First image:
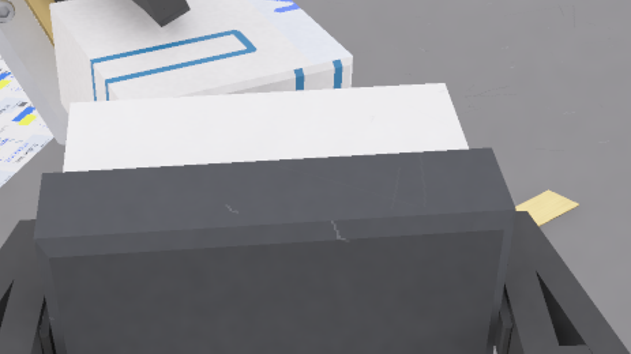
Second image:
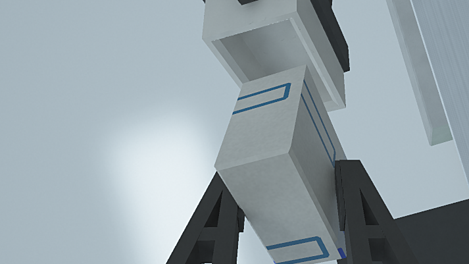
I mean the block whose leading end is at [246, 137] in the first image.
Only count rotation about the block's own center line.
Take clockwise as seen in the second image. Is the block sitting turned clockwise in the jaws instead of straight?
No
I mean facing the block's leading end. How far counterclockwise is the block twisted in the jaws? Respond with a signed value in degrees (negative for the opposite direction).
-22
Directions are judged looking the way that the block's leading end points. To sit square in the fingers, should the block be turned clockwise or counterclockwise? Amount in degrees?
Clockwise, 22 degrees
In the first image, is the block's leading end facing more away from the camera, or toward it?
Toward
